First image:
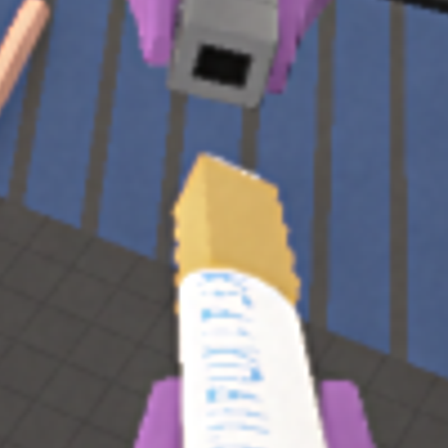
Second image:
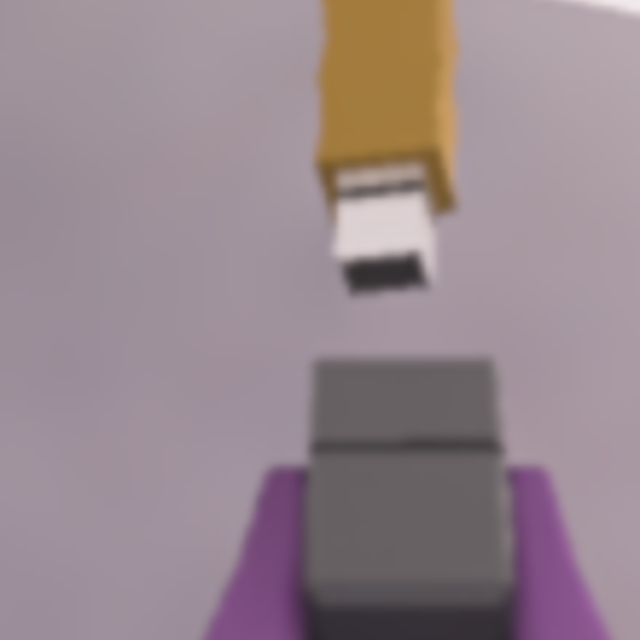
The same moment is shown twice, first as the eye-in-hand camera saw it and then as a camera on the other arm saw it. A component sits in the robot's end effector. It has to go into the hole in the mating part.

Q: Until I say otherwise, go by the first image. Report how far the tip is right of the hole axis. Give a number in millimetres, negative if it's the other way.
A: 0.6
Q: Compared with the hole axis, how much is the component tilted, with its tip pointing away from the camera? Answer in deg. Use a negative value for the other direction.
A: 17
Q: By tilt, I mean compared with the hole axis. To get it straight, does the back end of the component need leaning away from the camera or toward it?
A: Away from the camera
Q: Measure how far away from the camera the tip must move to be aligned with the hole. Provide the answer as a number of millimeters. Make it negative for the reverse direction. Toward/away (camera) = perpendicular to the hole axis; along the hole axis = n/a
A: -3.2
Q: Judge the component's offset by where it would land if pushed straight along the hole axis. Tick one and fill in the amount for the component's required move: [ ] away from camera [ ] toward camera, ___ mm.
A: Toward camera, 3.2 mm
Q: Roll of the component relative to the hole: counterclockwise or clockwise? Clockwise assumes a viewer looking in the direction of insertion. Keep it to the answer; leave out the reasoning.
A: clockwise
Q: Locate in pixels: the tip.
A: (223, 180)
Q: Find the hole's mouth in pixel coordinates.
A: (222, 66)
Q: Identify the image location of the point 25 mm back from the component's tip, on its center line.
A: (231, 241)
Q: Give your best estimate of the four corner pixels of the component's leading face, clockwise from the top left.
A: (206, 152), (256, 174), (240, 208), (190, 186)
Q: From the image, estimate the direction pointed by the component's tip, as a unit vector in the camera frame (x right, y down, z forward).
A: [-0.03, -0.37, 0.93]
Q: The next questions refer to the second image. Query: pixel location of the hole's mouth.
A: (404, 417)
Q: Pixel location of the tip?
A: (384, 273)
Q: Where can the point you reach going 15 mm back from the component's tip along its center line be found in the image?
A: (388, 123)
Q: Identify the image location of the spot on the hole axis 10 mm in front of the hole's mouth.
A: (403, 332)
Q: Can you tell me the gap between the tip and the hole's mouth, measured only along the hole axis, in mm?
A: 22.0
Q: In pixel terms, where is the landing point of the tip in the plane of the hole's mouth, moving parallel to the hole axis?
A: (386, 453)
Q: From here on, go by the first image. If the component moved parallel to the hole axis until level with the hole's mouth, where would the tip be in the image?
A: (226, 88)
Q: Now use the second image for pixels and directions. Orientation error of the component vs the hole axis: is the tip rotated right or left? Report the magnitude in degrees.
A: 2° left
